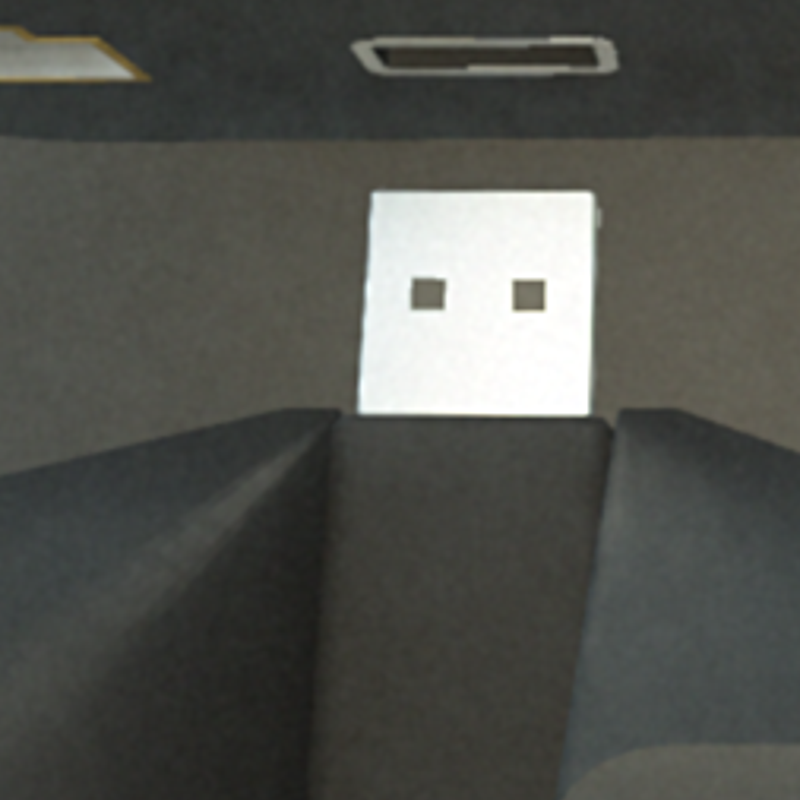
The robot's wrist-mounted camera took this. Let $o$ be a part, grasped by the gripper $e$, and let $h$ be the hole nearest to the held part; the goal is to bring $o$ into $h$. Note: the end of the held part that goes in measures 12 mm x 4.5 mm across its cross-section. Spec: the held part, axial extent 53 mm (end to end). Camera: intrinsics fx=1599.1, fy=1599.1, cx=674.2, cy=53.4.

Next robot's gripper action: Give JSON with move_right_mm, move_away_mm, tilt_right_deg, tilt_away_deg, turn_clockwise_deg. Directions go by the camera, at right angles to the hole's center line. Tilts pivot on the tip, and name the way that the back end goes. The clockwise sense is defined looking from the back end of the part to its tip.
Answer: {"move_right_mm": -0.3, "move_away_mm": -1.4, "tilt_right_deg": 0, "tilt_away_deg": 1, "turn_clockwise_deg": -2}
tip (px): (487, 197)
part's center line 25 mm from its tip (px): (467, 686)
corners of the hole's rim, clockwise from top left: (368, 45), (594, 43), (601, 67), (386, 69)
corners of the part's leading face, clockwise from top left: (371, 187), (595, 189), (599, 206), (385, 205)
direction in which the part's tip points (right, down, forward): [0.01, -0.95, 0.30]
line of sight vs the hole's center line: 74 degrees
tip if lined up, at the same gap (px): (482, 192)
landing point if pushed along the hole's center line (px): (492, 64)
